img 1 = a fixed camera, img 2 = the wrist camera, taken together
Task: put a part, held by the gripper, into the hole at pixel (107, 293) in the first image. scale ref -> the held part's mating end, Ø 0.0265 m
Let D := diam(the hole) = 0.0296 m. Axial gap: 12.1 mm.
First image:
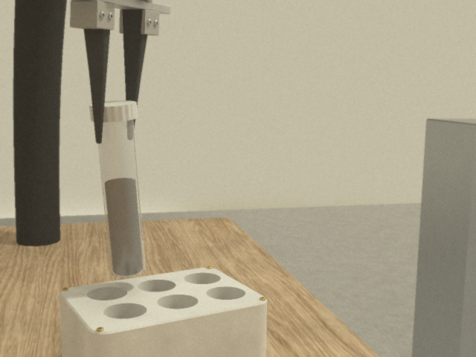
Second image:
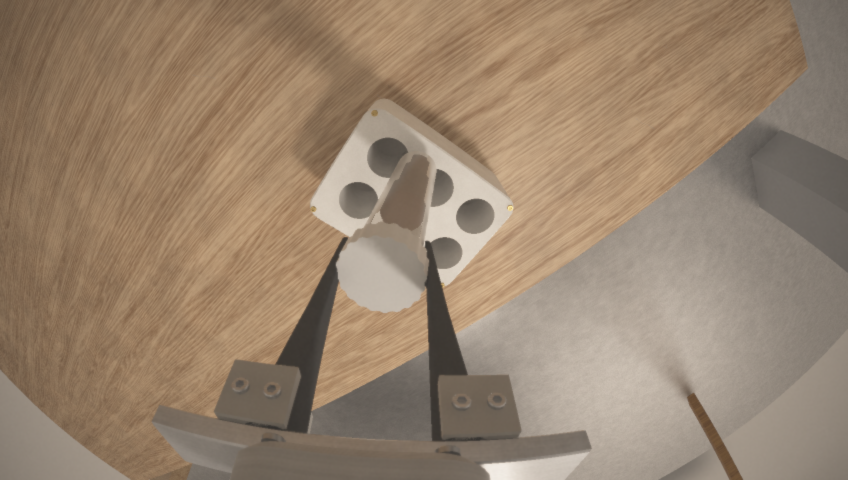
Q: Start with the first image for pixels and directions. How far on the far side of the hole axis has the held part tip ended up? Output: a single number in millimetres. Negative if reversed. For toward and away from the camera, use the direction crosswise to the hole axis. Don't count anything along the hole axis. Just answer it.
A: 13
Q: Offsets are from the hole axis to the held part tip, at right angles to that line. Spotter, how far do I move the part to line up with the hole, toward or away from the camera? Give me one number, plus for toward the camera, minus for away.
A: +13 mm
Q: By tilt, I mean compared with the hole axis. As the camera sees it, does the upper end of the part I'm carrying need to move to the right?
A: Yes
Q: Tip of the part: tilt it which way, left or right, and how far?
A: 4° to the left
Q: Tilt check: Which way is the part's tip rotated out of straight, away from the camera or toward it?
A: The tip is rotated 5° away from the camera.
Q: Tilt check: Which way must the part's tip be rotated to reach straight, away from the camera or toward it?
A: The tip must be rotated 5° toward the camera.
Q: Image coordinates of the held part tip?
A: (128, 271)
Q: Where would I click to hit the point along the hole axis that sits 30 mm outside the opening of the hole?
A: (106, 254)
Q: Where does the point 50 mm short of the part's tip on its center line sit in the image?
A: (122, 208)
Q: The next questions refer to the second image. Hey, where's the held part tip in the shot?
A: (416, 169)
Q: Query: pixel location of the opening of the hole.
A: (387, 158)
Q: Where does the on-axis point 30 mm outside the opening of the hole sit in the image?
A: (384, 171)
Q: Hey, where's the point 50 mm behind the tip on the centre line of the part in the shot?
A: (407, 196)
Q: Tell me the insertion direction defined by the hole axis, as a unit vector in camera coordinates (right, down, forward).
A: [-0.03, -0.48, 0.88]
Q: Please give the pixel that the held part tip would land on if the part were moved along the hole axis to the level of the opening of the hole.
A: (416, 164)
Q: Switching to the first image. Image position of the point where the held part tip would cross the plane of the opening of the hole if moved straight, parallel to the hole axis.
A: (128, 286)
